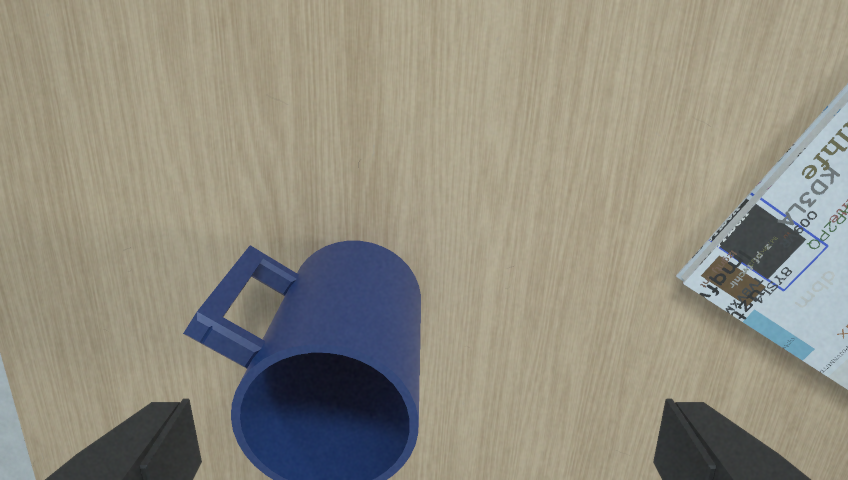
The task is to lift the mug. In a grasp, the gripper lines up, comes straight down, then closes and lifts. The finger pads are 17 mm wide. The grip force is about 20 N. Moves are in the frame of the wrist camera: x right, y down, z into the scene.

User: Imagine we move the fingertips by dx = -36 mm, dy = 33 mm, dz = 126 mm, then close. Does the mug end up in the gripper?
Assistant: Yes.

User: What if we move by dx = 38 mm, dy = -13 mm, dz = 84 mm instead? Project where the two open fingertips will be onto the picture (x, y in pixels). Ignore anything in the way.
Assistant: (392, 317) and (664, 317)

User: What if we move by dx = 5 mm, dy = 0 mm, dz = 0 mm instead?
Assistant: (217, 430) and (679, 430)

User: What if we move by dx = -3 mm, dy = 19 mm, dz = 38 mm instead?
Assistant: (239, 451) and (590, 451)
